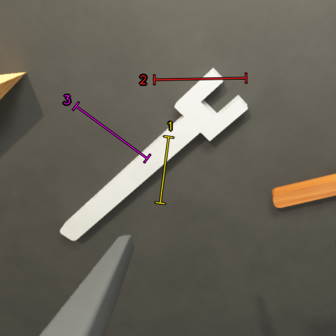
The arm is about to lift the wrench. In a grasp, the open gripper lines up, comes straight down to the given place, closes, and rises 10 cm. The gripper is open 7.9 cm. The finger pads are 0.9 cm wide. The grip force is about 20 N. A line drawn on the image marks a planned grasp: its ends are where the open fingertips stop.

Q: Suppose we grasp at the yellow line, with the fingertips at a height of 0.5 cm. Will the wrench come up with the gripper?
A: No
